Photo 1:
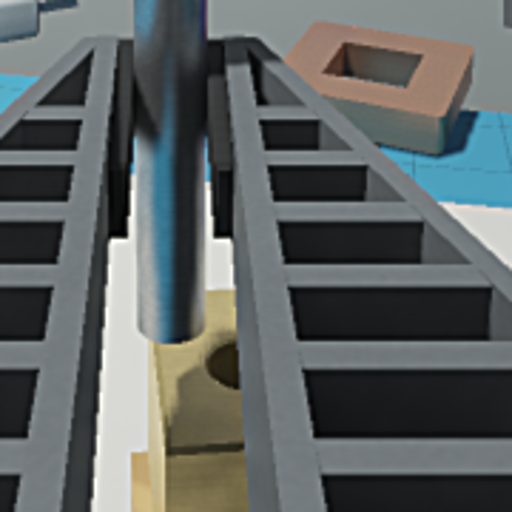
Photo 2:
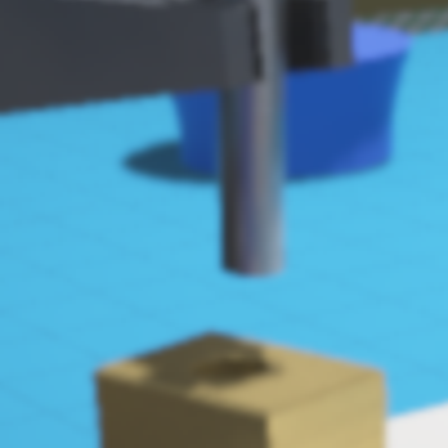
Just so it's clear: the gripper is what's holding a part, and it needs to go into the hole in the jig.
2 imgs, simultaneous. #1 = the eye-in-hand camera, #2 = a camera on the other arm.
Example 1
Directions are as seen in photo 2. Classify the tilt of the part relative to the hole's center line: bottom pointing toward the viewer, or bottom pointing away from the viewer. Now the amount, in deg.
Away, 3 degrees
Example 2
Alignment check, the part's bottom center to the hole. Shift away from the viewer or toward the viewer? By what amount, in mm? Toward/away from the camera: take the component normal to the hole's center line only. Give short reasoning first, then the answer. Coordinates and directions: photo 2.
Photo 2: bottom at (252, 267), hole at (229, 366)
Photo 1: bottom at (171, 323), hole at (243, 362)
Let g be the gap along the axis, d the offset away from photo 2's camera, and s the offset to the right in photo 2
s ≈ 3.4 mm
In photo 2 it looks 11.7 mm out along the axis: 0.96 g + 0.3 d = 11.7
In photo 1 it looks 3.8 mm out along the axis: 0.78 g - 0.5 d + 0.37 s = 3.8
Solving: g = 9.3 mm, d = 9.4 mm
Answer: Toward, 9.4 mm
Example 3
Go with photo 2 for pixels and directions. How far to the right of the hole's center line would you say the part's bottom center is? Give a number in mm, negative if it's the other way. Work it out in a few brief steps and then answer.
Bottom at (252, 267), hole at (229, 366)
Gap along the axis ≈ 9.3 mm
Pushed straight in, it lands at (256, 342)
Its miss has a component of 28.3 px to the right
Scale that way ≈ 8.33 px/mm
Offset = 28.3 / 8.33 = 3.4 mm
Answer: 3.4
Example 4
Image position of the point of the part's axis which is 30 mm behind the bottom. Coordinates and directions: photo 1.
(170, 75)
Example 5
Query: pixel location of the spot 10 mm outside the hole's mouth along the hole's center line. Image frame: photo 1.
(245, 291)
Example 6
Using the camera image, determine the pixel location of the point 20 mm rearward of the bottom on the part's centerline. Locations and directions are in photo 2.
(251, 99)
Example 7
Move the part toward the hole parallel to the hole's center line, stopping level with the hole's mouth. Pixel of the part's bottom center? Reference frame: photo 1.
(171, 391)
